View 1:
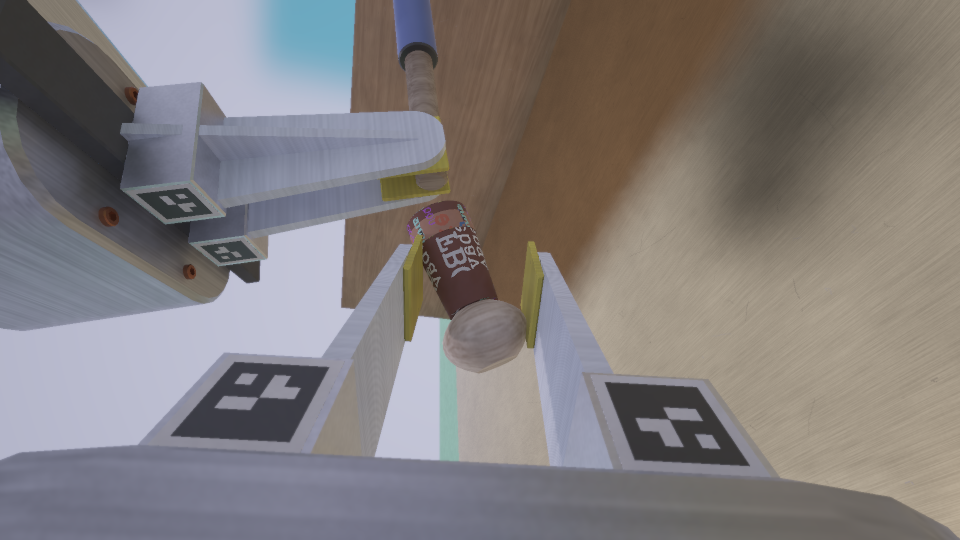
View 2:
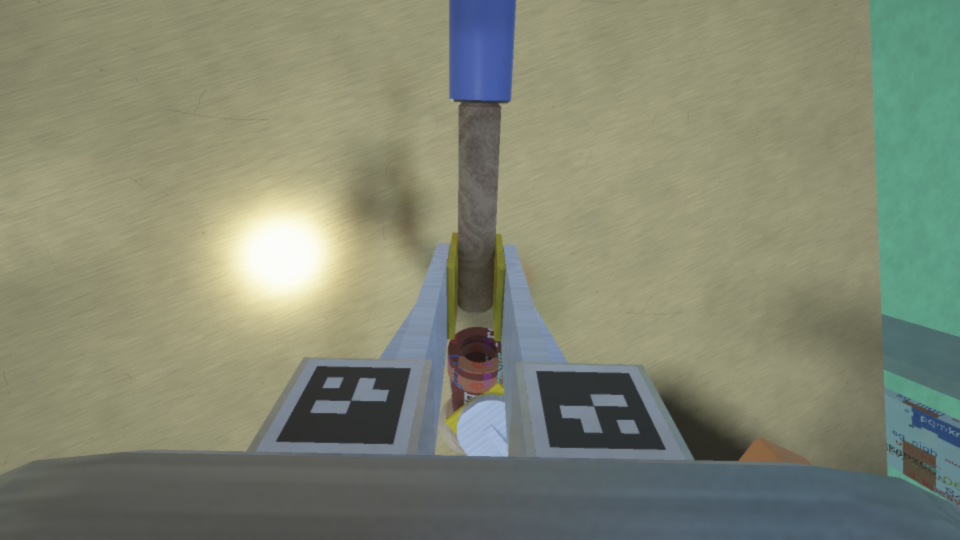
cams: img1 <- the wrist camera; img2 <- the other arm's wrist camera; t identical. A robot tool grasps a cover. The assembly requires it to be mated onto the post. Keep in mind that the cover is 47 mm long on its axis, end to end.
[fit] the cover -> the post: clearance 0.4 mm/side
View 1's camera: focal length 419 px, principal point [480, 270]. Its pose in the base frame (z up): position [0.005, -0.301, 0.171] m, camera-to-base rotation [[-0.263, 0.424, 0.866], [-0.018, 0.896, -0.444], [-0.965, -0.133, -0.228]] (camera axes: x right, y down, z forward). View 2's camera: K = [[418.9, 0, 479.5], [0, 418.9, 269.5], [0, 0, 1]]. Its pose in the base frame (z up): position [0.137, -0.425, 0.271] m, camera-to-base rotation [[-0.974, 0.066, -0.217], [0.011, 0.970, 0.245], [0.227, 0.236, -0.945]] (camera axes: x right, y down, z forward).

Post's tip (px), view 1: [432, 182]
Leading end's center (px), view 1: [436, 218]
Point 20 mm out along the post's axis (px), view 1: [438, 237]
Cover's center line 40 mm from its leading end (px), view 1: [487, 340]
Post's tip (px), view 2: [475, 306]
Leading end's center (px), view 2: [478, 348]
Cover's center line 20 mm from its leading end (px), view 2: [475, 389]
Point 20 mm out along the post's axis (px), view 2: [473, 364]
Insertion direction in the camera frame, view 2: [0.03, -0.92, -0.40]
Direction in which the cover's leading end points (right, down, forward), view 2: [0.06, -0.79, -0.61]
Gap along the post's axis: 14.2 mm
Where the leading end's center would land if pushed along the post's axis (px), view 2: [480, 307]
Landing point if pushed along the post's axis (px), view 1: [431, 180]
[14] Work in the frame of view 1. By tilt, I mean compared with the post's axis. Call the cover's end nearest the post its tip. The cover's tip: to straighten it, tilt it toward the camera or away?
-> Away, by 2°.
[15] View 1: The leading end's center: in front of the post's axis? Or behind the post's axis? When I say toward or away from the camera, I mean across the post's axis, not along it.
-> In front
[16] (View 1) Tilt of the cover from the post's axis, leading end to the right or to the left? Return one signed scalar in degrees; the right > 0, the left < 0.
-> -14
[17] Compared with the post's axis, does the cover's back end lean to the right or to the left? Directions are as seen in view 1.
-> Right
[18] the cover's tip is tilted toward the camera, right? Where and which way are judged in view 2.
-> yes
